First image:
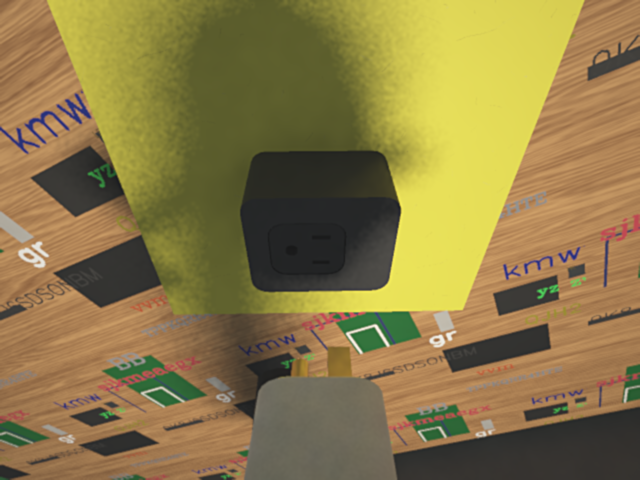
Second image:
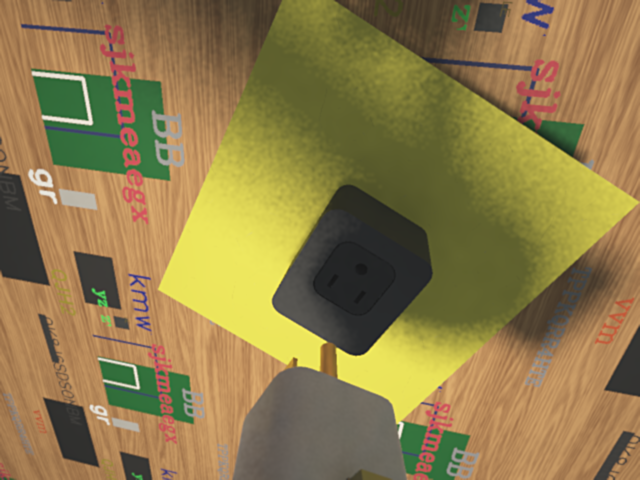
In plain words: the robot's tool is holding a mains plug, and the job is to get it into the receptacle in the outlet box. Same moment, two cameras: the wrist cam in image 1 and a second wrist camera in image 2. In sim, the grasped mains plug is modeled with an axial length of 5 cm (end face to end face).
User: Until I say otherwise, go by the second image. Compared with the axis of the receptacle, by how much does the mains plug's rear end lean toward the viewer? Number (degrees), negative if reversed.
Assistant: -3
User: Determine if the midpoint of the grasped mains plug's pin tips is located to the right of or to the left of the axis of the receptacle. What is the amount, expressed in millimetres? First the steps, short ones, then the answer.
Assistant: Tip at (318, 360), receptacle at (353, 280)
Gap along the axis ≈ 44.9 mm
Pushed straight in, it lands at (340, 282)
Its miss has a component of 12.1 px to the left
Scale that way ≈ 2.55 px/mm
Offset = 12.1 / 2.55 = 4.7 mm
Answer: 4.7 mm left
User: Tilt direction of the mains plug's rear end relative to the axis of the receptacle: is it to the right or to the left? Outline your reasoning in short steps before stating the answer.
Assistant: Tip at (318, 360)
30 mm back along its center line: (317, 462)
If it were straight, that would be at (291, 452)
The difference has a component of 27.0 px to the right
At about 4.5 px/mm, that's 27.0 / 4.5 = 6.0 mm
Its rear end leans asin(6.0 / 30) = 12° that way, so its tip points to the left
Answer: right
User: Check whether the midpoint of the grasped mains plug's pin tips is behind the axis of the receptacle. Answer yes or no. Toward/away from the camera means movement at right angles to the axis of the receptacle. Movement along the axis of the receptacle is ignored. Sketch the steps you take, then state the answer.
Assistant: The second image: tip at (318, 360), receptacle at (353, 280)
The first image: tip at (320, 363), receptacle at (307, 250)
Let g be the gap along the axis, d the offset away from the second image's camera, and s the offset to the right in the second image
s ≈ -4.7 mm
In the second image it looks 25.1 mm out along the axis: 0.51 g + 0.86 d + 0.03 s = 25.1
In the first image it looks 33.1 mm out along the axis: 0.68 g - 0.26 d - 0.69 s = 33.1
Solving: g = 44.9 mm, d = 2.7 mm
Answer: yes
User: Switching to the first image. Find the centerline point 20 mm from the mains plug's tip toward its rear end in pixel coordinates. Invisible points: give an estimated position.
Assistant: (320, 424)
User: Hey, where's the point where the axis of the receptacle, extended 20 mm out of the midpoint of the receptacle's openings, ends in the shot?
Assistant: (307, 290)
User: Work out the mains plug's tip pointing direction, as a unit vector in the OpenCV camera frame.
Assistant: [0.00, -0.50, 0.87]
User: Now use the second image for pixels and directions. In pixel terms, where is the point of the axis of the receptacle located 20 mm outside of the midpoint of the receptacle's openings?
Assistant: (346, 309)
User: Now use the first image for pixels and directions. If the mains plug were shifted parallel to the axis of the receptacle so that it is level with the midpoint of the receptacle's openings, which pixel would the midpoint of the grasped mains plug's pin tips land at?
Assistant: (317, 257)
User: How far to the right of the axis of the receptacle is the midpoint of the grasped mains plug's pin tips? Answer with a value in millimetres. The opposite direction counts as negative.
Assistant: 3.9
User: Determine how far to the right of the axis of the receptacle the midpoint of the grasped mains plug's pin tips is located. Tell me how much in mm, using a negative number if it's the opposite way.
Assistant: 3.9
